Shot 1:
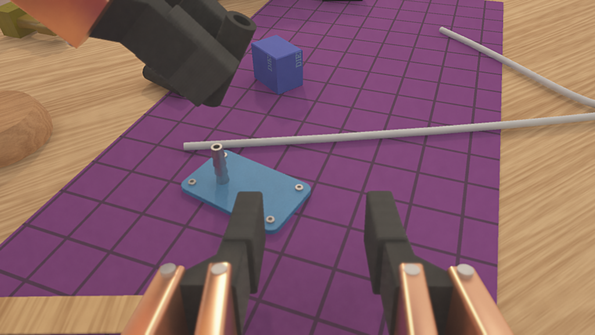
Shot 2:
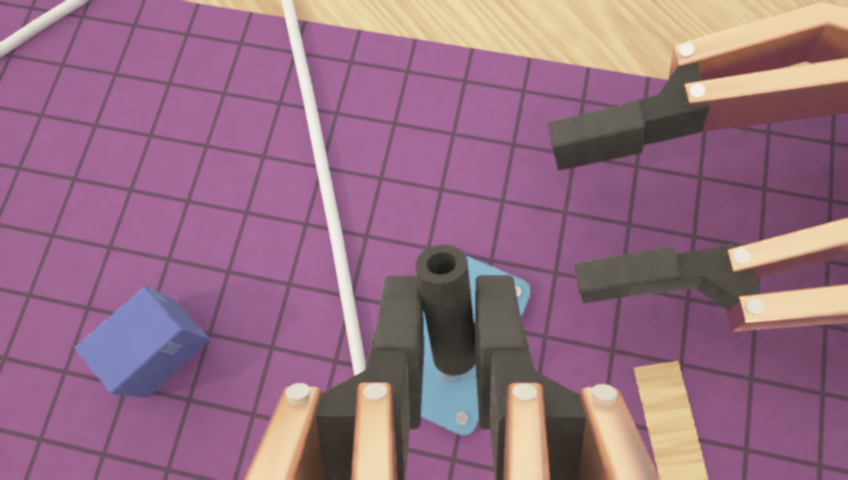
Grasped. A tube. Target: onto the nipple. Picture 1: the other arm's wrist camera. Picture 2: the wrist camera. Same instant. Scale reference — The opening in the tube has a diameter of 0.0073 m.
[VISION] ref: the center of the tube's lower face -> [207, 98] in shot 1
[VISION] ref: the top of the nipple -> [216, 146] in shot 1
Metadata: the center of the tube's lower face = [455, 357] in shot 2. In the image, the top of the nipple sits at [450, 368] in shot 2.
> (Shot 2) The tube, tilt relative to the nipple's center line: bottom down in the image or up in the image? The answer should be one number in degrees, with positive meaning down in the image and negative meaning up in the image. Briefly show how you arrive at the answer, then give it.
Bottom at [455, 357]
30 mm back along its center line: [445, 287]
If it were straight, that would be at [456, 343]
The difference has a component of 58.1 px up in the image
At about 4.08 px/mm, that's 58.1 / 4.08 = 14.2 mm
Its back end leans asin(14.2 / 30) = 28° that way, so its bottom points down in the image
Answer: 28

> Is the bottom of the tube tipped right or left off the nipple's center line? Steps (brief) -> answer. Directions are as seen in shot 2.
Bottom at [455, 357]
30 mm back along its center line: [445, 287]
If it were straight, that would be at [456, 343]
The difference has a component of 10.4 px left
At about 4.11 px/mm, that's 10.4 / 4.11 = 2.5 mm
Its back end leans asin(2.5 / 30) = 5° that way, so its bottom points right
Answer: Right

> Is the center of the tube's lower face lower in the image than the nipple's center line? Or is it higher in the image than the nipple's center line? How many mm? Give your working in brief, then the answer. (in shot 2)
Bottom at [455, 357], nipple at [450, 368]
Gap along the axis ≈ 28.3 mm
Pushed straight on, it lands at [454, 366]
Its miss has a component of 1.8 px up in the image
Scale that way ≈ 3.13 px/mm
Offset = 1.8 / 3.13 = 0.6 mm
Answer: 0.6 mm higher

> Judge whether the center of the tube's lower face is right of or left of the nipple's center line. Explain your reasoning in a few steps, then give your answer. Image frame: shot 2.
Bottom at [455, 357], nipple at [450, 368]
Gap along the axis ≈ 28.3 mm
Pushed straight on, it lands at [454, 366]
Its miss has a component of 3.9 px right
Scale that way ≈ 3.08 px/mm
Offset = 3.9 / 3.08 = 1.3 mm
Answer: Right

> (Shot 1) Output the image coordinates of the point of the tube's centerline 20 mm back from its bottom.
[223, 60]

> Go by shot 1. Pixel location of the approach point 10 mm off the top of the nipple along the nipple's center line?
[213, 130]

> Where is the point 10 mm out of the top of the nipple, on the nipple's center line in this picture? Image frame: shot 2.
[450, 365]

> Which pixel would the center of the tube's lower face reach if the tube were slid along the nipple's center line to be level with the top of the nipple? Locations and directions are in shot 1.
[216, 148]

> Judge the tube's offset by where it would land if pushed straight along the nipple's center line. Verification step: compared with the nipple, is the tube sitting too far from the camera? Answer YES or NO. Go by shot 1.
NO

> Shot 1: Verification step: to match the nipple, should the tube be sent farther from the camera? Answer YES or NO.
YES

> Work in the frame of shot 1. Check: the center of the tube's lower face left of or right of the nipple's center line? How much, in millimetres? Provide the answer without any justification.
0.0 mm
